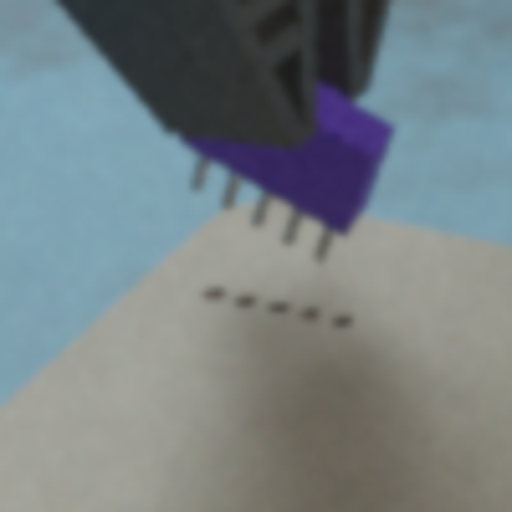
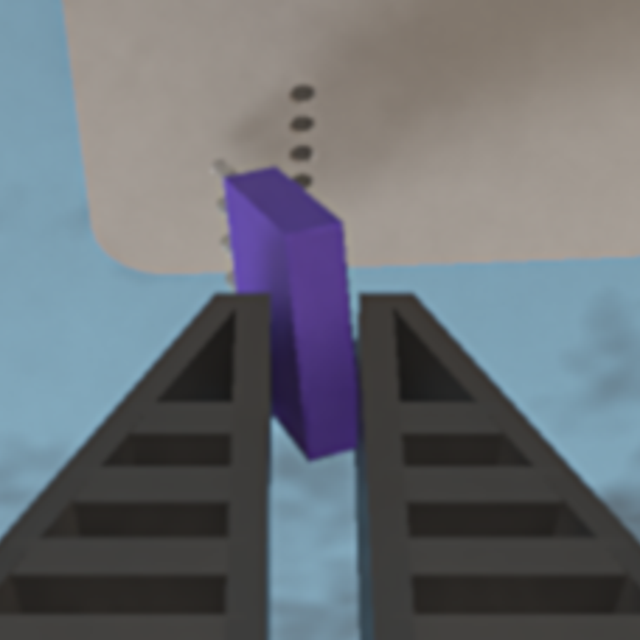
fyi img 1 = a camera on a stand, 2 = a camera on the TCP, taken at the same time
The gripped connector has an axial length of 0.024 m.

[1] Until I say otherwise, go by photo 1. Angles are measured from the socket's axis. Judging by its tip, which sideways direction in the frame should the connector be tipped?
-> Right
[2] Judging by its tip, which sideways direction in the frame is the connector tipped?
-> Left
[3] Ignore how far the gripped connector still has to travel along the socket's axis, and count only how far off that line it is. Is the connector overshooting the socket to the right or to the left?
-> left
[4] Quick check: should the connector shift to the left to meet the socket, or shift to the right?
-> It should shift to the right.
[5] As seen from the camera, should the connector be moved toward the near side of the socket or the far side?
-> near
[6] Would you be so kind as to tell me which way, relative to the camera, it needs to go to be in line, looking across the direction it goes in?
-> Toward the camera
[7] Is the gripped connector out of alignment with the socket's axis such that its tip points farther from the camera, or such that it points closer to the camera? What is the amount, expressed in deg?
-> farther, 29.4 degrees
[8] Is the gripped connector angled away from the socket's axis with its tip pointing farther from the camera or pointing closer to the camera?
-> farther
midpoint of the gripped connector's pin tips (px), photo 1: (258, 222)
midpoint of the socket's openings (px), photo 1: (278, 307)
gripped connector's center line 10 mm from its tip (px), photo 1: (275, 169)
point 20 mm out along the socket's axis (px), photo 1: (260, 129)
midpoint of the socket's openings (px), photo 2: (302, 154)
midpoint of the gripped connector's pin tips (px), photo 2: (227, 242)
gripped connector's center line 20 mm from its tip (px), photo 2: (308, 327)
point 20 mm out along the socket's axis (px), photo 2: (318, 333)
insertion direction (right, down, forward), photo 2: [-0.05, -0.70, 0.71]
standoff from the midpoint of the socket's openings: 4.9 mm
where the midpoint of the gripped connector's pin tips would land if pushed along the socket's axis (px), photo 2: (226, 202)
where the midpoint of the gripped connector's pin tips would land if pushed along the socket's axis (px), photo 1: (262, 263)
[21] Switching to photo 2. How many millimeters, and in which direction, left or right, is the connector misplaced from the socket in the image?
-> 7.0 mm, left
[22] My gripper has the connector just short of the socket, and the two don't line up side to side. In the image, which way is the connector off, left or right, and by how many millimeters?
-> Left, 7.0 mm
